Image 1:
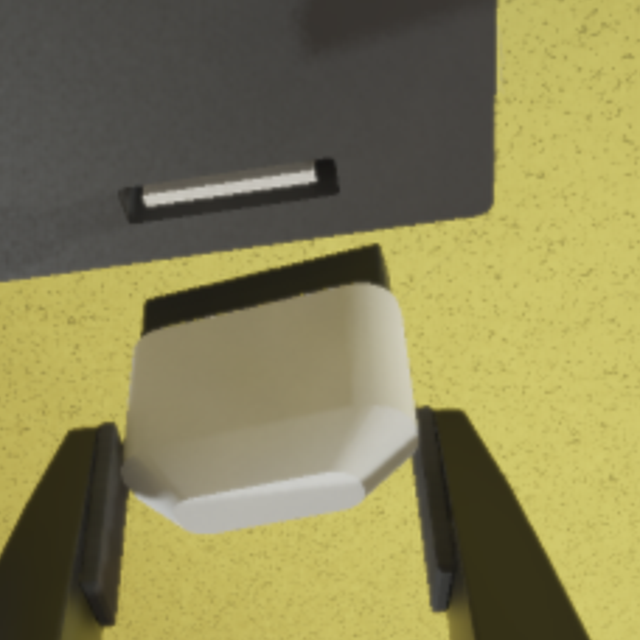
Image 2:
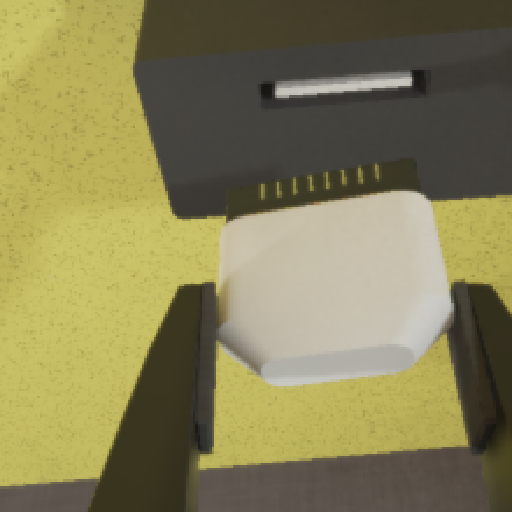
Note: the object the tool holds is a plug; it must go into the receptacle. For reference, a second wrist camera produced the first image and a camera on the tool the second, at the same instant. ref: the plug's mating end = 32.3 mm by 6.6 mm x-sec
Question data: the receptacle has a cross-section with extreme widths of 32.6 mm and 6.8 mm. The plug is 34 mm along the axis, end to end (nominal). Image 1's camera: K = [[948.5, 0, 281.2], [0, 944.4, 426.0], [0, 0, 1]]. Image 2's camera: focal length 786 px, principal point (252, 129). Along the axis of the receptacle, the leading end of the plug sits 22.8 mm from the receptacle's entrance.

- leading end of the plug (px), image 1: (265, 288)
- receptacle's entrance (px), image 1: (228, 192)
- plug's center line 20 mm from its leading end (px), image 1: (266, 404)
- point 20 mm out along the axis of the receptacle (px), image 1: (226, 285)
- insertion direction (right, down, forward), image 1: [-0.02, -0.79, 0.62]
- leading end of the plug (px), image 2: (321, 185)
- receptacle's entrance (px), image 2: (343, 90)
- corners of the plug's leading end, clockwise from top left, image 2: (225, 188), (414, 155), (418, 181), (235, 212)
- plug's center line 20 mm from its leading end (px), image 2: (329, 281)
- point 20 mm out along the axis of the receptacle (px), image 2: (352, 165)
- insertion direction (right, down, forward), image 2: [0.00, -0.69, 0.73]
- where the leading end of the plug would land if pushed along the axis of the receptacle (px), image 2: (314, 97)
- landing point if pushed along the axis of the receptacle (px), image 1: (263, 180)

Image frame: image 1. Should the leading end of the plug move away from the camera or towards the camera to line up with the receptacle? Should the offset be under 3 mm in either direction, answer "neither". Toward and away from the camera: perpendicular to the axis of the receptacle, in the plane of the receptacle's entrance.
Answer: neither

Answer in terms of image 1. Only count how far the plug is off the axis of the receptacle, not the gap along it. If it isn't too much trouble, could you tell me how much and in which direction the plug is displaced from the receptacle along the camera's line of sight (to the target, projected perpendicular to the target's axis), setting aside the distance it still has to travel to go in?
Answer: 2 mm toward the camera

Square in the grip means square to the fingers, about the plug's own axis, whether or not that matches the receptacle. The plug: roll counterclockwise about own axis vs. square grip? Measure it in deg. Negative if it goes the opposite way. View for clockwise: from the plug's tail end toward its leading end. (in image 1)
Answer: 14

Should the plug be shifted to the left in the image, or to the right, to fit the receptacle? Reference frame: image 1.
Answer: It should be shifted to the left.

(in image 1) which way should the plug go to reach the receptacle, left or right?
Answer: left

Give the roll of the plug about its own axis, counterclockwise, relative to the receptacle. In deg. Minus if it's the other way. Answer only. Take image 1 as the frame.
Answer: 8

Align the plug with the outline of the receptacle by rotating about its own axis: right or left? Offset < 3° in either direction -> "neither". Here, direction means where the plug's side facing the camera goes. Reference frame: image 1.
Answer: right

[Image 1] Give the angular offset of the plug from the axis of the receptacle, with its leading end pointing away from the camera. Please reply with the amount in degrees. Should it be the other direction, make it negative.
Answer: 0
